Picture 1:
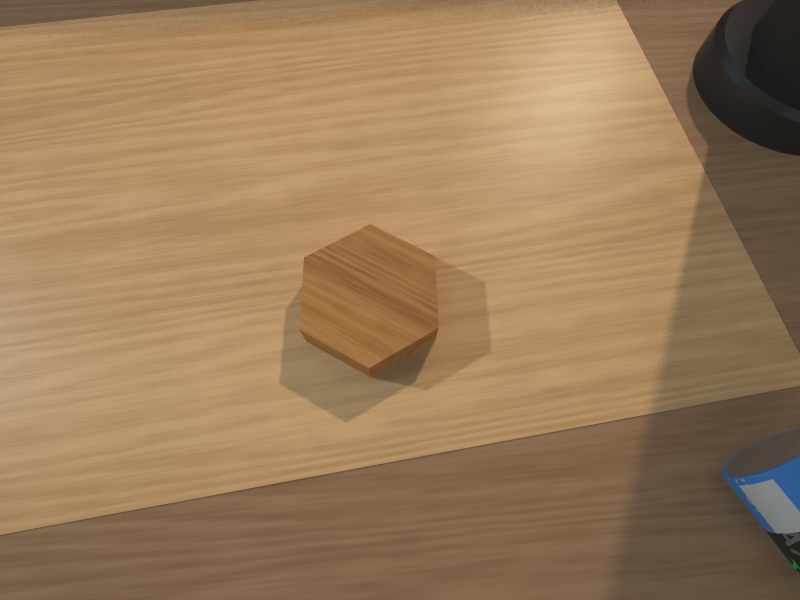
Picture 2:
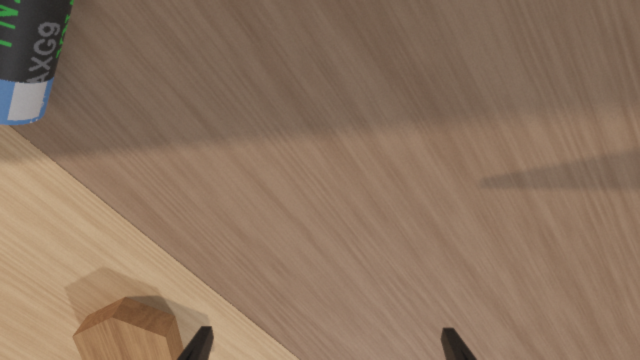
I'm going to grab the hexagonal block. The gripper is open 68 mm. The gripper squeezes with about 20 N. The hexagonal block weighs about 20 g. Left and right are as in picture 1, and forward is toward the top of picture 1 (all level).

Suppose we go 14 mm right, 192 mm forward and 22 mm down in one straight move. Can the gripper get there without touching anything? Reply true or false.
true
